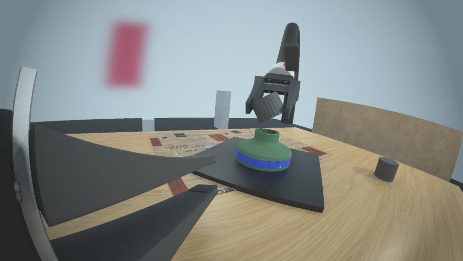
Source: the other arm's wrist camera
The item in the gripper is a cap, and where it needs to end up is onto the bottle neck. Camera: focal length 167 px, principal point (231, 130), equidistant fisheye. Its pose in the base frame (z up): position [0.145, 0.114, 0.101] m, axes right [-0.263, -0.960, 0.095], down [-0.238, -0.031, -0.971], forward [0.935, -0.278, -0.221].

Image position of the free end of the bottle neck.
(267, 131)
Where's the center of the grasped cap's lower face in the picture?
(273, 117)
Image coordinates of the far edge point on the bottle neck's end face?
(267, 128)
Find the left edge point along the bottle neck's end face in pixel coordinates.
(255, 129)
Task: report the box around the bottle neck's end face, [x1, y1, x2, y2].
[255, 128, 279, 134]
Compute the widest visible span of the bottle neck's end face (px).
24 px
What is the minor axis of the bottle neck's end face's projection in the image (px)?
5 px
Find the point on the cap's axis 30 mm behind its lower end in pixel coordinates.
(264, 99)
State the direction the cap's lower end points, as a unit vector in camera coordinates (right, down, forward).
[0.43, 0.90, -0.01]
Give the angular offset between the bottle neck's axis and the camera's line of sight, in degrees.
79°
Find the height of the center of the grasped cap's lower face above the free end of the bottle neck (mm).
21.4 mm
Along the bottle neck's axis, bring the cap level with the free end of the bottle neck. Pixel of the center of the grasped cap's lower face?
(271, 131)
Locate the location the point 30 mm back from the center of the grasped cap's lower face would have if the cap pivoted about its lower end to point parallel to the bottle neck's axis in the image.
(275, 97)
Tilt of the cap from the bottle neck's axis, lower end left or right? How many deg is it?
right, 33°
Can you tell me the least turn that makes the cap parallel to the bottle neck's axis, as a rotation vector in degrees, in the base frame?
[27, -20, 0]
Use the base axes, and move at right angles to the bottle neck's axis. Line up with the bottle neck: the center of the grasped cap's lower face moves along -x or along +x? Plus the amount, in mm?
Unclear from this view: somewhere between 6.0 mm -x and 7.0 mm +x. A closer look or another angle would help.
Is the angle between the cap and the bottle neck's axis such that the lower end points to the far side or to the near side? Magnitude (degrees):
near side, 5°
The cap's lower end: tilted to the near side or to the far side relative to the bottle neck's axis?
near side
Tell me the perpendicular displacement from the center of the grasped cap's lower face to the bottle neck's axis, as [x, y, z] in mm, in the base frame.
[0.4, 5.9, 0.0]
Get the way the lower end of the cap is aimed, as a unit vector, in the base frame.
[-0.34, -0.44, -0.83]
